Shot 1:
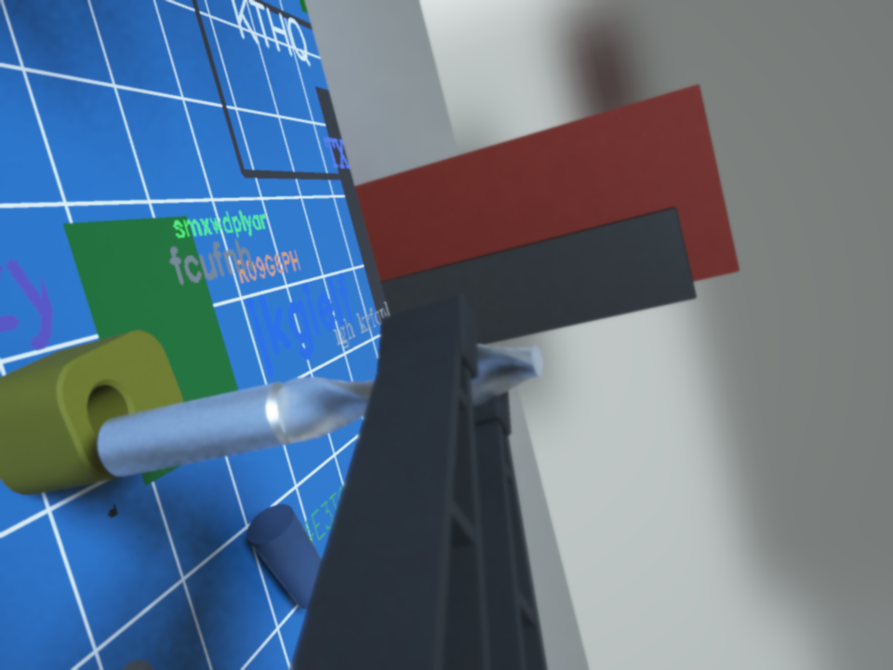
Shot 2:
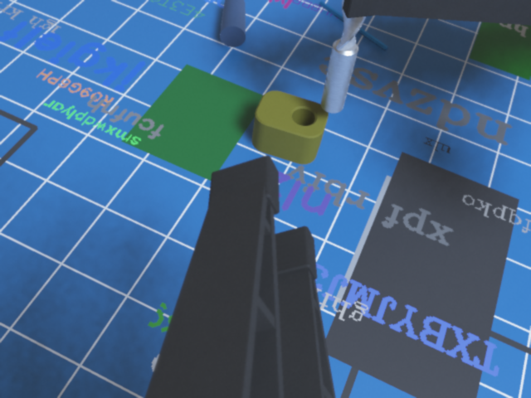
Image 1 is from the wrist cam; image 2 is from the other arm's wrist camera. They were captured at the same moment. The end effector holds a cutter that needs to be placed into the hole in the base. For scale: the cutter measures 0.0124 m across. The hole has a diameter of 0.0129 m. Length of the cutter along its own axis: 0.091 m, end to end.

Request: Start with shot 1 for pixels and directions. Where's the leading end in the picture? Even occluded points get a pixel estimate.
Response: (114, 447)

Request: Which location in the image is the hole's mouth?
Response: (112, 411)

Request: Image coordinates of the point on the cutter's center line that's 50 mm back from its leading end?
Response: (332, 403)

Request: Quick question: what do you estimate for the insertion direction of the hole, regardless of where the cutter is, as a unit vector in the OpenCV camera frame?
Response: [-0.93, 0.21, 0.29]

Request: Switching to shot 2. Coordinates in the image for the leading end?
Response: (331, 106)

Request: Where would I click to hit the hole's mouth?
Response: (303, 115)

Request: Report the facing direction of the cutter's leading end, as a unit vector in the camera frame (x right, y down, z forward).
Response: [-0.07, 0.59, 0.81]

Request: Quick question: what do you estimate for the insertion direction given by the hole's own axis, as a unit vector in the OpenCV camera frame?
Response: [-0.10, 0.56, 0.82]

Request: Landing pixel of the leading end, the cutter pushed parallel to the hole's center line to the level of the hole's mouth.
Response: (328, 117)

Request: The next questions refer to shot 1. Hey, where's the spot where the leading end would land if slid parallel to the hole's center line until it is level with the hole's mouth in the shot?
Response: (81, 454)

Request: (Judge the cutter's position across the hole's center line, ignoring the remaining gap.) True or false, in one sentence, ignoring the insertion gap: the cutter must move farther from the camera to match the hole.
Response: True, it must move farther from the camera.

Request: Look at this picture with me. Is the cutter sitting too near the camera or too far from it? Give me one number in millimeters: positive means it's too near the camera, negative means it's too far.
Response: +11.3 mm

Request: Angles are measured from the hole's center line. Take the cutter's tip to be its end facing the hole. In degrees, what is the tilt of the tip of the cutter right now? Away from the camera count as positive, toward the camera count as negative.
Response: -2°

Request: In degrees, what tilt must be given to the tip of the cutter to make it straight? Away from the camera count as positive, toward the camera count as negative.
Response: +2°

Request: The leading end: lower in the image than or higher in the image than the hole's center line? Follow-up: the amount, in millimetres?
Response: lower, 7.7 mm

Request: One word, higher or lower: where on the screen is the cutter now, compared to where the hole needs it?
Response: lower
